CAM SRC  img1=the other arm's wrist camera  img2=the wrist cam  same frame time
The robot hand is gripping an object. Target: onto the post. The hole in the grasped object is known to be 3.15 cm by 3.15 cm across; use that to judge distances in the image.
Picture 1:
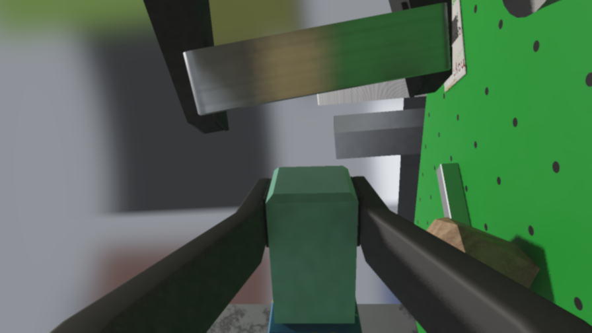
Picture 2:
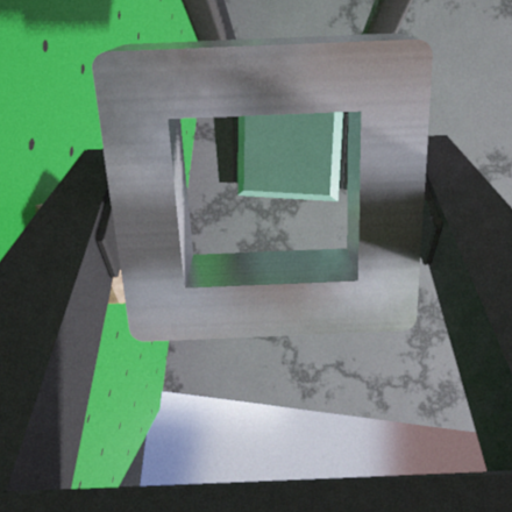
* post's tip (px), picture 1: (311, 178)
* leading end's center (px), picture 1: (315, 89)
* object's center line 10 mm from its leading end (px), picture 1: (309, 52)
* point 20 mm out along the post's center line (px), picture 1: (309, 114)
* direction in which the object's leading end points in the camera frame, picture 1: [0.18, 0.95, 0.25]
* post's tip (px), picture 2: (288, 150)
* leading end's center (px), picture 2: (267, 179)
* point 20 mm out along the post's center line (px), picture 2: (279, 169)
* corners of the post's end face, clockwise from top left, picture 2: (245, 104), (334, 108), (330, 195), (243, 190)
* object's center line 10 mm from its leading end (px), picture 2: (268, 198)
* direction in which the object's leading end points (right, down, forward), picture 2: [-0.01, -0.31, 0.95]
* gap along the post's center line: 27 mm
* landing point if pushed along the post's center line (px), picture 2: (281, 152)
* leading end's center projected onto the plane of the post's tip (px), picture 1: (316, 177)

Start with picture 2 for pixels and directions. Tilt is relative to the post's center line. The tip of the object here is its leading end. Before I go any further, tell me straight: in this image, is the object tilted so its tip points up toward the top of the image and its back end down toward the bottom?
Yes

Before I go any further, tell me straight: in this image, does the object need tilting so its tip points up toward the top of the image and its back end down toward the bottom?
No

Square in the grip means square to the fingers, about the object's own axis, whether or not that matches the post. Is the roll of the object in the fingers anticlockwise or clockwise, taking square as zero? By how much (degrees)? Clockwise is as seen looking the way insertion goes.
0°

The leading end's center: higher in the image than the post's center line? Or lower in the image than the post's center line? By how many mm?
0 mm

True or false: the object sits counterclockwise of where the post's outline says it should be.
True.

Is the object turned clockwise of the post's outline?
No.

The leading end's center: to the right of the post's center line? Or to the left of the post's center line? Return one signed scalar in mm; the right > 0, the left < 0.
-2

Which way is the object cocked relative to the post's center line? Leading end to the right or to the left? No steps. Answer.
left

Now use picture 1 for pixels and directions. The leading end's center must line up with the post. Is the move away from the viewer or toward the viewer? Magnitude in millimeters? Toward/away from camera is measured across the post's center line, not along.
0 mm

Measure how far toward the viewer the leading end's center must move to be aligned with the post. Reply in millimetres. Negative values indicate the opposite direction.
0
